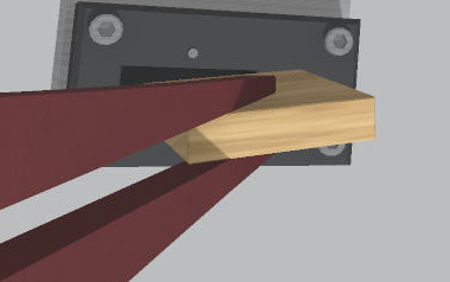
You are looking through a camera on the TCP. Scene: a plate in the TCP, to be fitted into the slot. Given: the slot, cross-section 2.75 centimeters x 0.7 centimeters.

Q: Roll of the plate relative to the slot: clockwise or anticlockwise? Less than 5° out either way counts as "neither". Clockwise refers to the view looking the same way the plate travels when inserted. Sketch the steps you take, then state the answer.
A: Across its leading end, its midline runs from [224, 75] to [225, 112]
Matched to the slot, that would run from [227, 75] to [223, 112]
So it's rolled about 7° anticlockwise
Final answer: Anticlockwise

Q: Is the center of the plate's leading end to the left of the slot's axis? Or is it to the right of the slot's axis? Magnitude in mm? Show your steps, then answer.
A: Leading end at [225, 94], slot at [190, 84]
Gap along the axis ≈ 41.6 mm
Pushed straight in, it lands at [189, 85]
Its miss has a component of 0.2 px to the left
Scale that way ≈ 4.94 px/mm
Offset = 0.2 / 4.94 = 0.0 mm
Final answer: 0.0 mm

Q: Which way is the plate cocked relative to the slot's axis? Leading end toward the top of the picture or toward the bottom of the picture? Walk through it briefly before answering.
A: Leading end at [225, 94]
30 mm back along its center line: [272, 120]
If it were straight, that would be at [261, 103]
The difference has a component of 18.2 px toward the bottom of the picture
At about 6.75 px/mm, that's 18.2 / 6.75 = 2.7 mm
Its rear end leans asin(2.7 / 30) = 5° that way, so its leading end points toward the top of the picture
Final answer: Up

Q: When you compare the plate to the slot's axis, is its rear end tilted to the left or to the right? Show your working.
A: Leading end at [225, 94]
30 mm back along its center line: [272, 120]
If it were straight, that would be at [261, 103]
The difference has a component of 11.8 px to the right
At about 6.77 px/mm, that's 11.8 / 6.77 = 1.7 mm
Its rear end leans asin(1.7 / 30) = 3° that way, so its leading end points to the left
Final answer: Right

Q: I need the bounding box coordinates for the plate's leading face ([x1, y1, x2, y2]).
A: [143, 69, 300, 121]

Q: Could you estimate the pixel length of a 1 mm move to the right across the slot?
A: 4.9

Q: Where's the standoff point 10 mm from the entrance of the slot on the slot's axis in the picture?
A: [197, 86]

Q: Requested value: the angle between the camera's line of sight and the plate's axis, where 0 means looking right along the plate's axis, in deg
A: 15°

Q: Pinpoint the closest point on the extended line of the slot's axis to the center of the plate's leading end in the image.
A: [225, 93]
